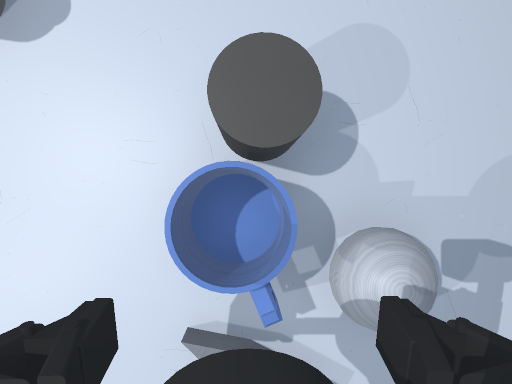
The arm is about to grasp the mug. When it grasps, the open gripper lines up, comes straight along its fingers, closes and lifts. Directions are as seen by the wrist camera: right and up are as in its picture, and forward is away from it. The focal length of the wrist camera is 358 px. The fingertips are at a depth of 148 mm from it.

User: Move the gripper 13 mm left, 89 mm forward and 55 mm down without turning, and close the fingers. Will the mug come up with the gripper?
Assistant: No
